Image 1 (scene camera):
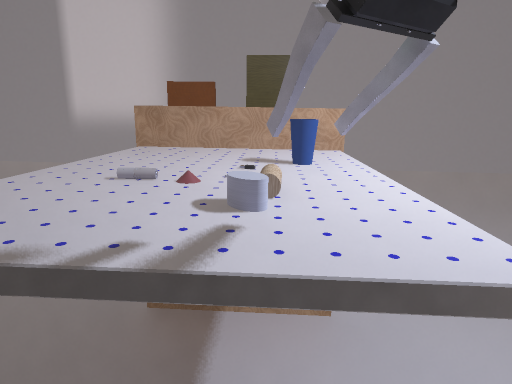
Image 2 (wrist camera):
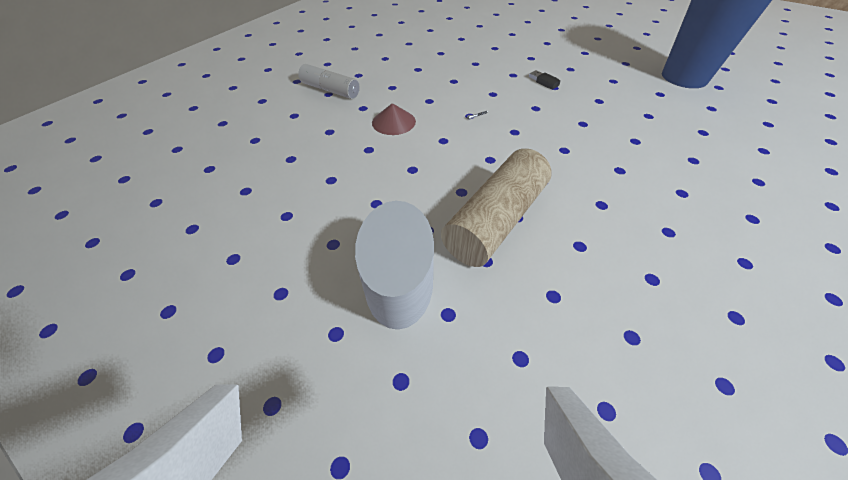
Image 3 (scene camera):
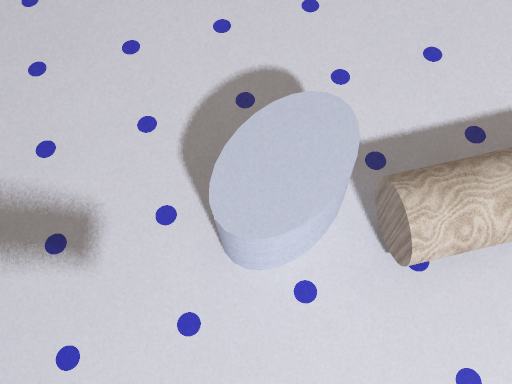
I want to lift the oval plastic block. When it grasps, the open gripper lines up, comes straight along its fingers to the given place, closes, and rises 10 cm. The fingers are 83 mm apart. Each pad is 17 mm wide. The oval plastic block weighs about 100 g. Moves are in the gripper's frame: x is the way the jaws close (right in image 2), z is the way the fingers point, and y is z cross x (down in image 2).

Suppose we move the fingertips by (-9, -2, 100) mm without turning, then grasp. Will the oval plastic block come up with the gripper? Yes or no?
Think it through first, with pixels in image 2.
Open fingertips: (319, 300) and (470, 301)
Their height above the table: 37 mm
Way in: clear.
The fingers overlap it by 3 mm from their tips.
They meet a corner or a slope.
That's too steep for friction to hold.
Answer: No

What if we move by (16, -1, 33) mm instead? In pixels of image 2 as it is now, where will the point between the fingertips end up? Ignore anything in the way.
(445, 358)

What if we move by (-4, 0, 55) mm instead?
(394, 336)
